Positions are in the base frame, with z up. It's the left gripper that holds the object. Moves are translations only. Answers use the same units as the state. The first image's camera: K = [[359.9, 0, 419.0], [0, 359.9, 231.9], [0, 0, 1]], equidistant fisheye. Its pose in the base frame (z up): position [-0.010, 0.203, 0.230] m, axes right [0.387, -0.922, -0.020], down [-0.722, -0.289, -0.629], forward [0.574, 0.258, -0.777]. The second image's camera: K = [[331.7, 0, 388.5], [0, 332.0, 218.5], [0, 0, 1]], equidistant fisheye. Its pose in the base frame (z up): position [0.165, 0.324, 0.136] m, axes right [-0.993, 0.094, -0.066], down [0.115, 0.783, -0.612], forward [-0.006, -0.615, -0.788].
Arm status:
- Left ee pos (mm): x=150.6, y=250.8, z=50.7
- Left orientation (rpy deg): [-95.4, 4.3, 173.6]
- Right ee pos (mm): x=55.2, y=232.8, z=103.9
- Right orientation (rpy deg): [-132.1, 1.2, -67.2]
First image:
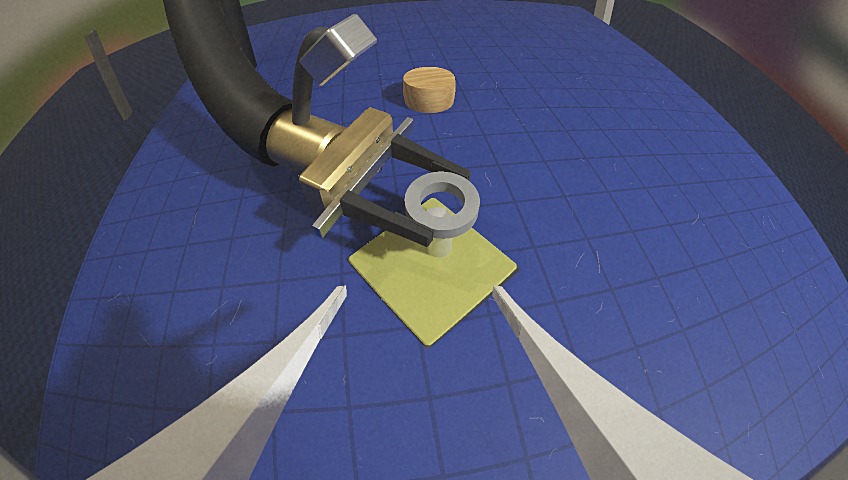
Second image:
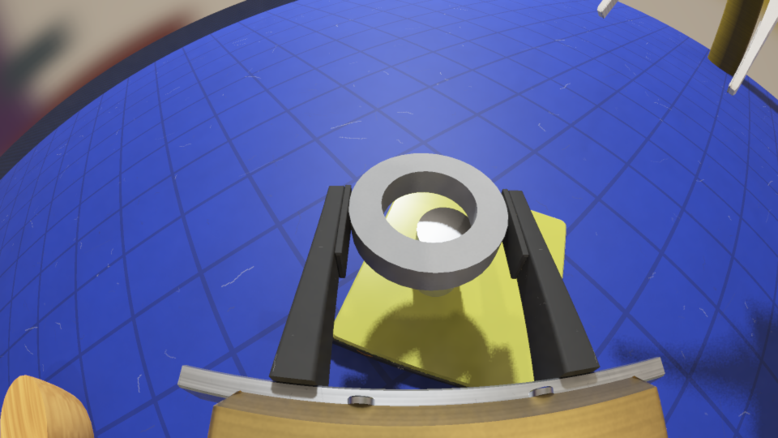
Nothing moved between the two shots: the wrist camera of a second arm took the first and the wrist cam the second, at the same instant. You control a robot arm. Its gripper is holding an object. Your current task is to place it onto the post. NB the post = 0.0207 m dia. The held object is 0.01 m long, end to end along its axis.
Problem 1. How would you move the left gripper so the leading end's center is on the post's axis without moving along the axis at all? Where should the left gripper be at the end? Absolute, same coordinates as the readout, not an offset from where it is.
x=143.5, y=251.9, z=50.1
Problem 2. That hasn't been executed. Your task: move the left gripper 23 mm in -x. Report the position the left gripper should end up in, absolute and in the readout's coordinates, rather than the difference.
x=127.6, y=250.8, z=50.7
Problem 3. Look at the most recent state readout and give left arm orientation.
[-95.4, 4.3, 173.6]
